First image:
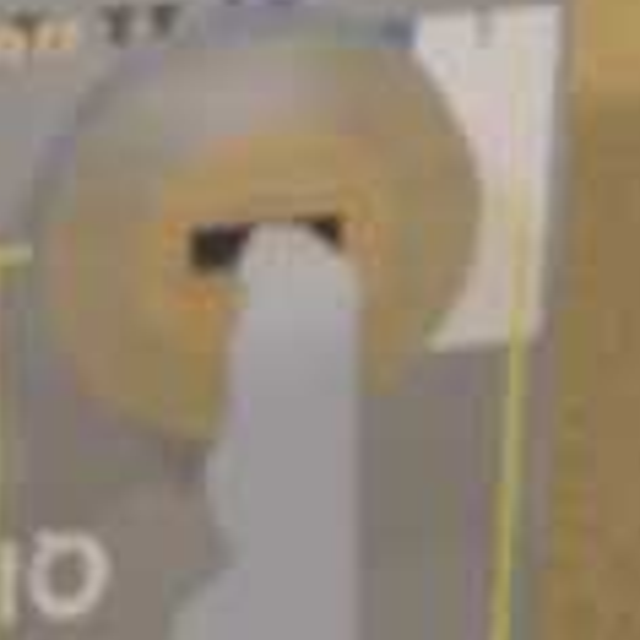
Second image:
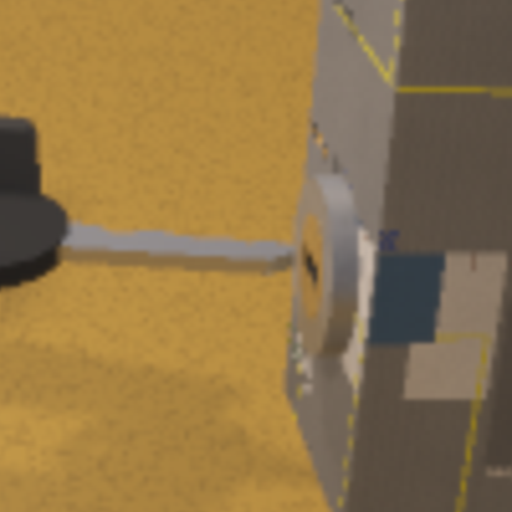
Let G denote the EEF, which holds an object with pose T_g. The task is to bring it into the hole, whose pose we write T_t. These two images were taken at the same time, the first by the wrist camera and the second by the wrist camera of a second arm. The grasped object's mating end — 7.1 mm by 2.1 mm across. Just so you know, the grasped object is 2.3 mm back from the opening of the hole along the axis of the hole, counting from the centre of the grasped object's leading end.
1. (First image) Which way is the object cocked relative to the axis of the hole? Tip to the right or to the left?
Right
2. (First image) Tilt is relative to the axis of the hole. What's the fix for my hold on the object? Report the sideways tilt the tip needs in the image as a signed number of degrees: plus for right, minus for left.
-14°
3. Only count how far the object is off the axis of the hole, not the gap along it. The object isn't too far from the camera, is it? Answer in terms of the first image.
No, it isn't.
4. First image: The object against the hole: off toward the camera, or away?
toward the camera
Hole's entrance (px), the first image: (266, 243)
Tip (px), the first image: (279, 244)
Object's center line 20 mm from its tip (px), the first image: (266, 547)
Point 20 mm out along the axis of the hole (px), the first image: (373, 514)
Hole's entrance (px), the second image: (311, 266)
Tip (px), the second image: (294, 256)
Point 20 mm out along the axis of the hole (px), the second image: (148, 267)
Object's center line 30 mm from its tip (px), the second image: (49, 240)
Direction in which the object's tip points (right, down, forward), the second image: [0.99, 0.06, -0.12]
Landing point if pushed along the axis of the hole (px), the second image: (312, 256)
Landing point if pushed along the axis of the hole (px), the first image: (268, 218)
